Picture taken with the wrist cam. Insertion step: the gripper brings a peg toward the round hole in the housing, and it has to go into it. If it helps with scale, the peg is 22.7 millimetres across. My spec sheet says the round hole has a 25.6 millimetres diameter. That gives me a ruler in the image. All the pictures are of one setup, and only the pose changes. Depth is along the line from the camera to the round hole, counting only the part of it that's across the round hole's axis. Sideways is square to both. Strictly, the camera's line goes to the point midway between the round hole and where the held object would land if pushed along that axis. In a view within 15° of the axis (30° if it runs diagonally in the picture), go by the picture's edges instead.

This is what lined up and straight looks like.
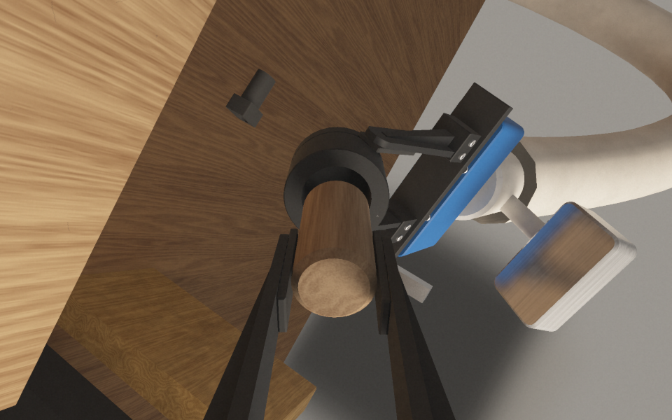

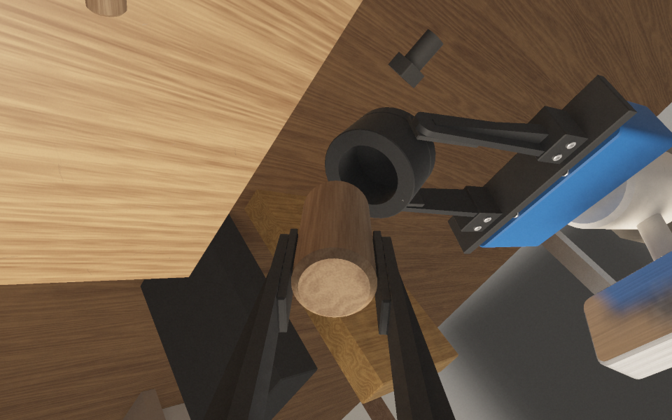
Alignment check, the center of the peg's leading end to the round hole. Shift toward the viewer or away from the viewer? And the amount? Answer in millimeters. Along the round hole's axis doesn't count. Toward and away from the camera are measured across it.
0 mm

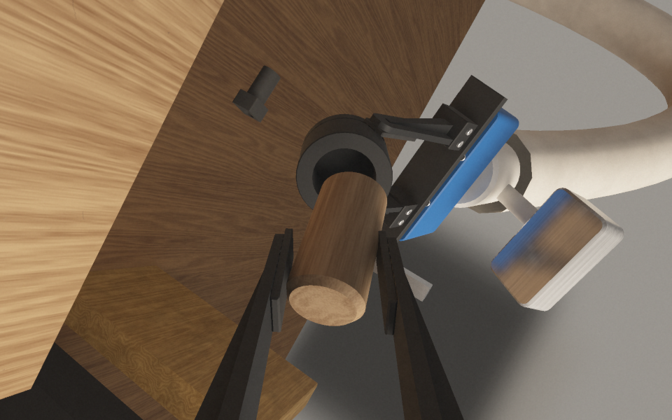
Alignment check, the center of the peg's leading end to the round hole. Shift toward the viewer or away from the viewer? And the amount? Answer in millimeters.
Away, 6 mm

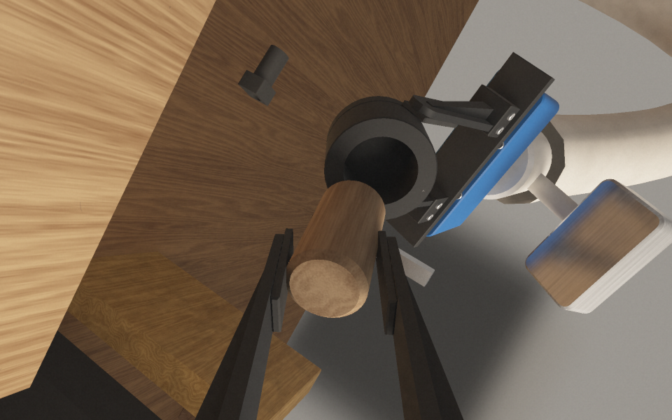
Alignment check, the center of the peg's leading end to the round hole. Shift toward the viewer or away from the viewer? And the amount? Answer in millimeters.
Toward, 11 mm

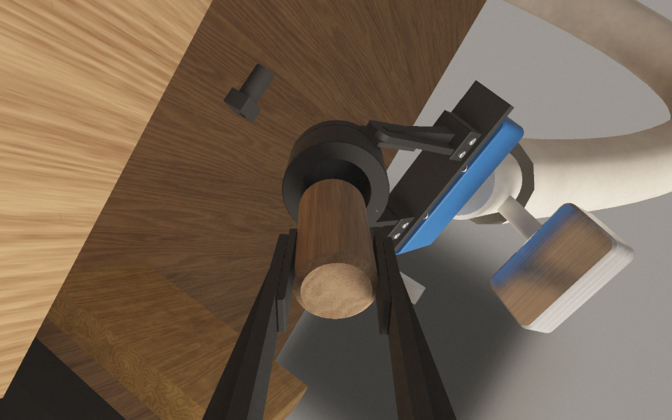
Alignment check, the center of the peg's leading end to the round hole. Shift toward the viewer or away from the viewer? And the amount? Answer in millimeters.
Toward, 2 mm
